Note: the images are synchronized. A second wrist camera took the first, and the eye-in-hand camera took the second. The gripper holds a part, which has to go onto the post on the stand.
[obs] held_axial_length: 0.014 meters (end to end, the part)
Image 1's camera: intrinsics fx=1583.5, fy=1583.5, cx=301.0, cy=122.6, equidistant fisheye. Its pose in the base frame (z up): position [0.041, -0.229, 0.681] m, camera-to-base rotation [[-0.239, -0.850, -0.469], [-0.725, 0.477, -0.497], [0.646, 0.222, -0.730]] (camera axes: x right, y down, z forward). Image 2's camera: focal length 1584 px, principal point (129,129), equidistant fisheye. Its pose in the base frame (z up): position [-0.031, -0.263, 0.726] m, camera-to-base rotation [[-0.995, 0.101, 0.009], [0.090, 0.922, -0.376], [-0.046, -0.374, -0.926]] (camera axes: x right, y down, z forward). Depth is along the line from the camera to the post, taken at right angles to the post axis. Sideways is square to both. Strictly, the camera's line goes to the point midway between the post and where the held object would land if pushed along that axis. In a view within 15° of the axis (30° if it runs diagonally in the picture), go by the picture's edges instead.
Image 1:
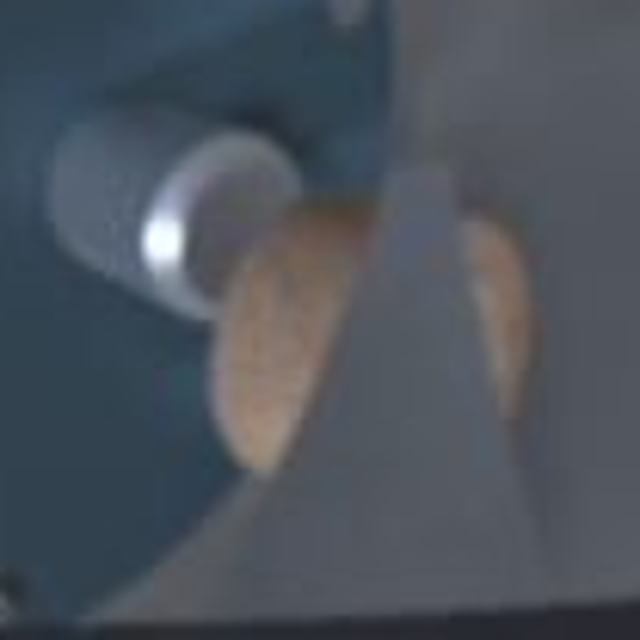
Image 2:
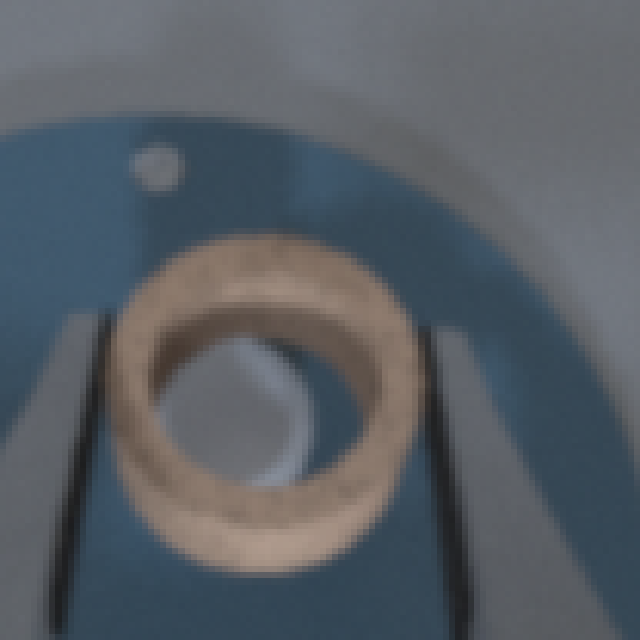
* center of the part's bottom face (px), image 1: (313,333)
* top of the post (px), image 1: (240,233)
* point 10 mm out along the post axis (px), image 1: (309,263)
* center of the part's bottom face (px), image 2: (259,434)
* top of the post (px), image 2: (221,418)
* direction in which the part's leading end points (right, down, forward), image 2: [0.04, 0.52, 0.85]
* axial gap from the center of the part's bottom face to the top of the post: 15 mm
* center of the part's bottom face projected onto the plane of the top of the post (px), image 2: (254,462)
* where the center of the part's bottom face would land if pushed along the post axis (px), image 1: (210,283)

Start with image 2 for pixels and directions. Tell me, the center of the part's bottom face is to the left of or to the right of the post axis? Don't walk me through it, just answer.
right

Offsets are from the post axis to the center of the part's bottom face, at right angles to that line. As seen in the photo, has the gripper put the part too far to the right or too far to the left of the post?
It has put it too far to the right.

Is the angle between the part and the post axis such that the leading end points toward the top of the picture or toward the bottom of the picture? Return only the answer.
down

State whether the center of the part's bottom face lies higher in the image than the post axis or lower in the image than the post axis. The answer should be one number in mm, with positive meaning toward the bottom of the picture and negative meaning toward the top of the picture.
4

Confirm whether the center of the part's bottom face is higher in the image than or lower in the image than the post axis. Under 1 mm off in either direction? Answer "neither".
lower

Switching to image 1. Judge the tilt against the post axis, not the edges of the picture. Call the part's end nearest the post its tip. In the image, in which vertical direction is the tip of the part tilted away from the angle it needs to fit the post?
Down

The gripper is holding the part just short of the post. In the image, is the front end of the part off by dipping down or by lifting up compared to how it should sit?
down
